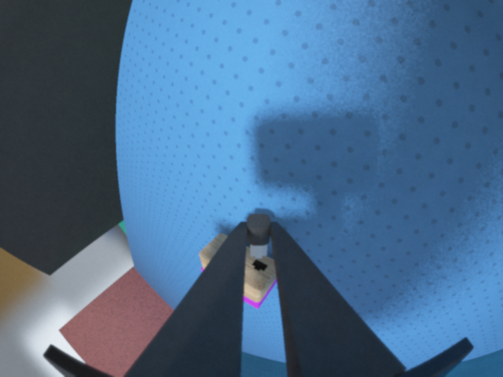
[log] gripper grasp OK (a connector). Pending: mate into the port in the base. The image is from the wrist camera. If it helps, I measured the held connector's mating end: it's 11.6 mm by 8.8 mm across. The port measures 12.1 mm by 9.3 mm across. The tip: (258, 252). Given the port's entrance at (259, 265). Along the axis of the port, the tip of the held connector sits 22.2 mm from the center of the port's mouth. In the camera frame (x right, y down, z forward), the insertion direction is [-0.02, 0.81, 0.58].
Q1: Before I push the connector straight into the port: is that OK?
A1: No. Tilt the connector's back end 2° right, pivoting on its tip. Twist it 33° clockwise, as seen from its back end. Shift the connector 1.9 mm right and 3.7 mm away from the camera. Then push it straight in.
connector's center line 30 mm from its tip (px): (258, 223)
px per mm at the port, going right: 1.2
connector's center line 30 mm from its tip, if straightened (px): (260, 223)
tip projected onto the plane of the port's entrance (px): (257, 268)
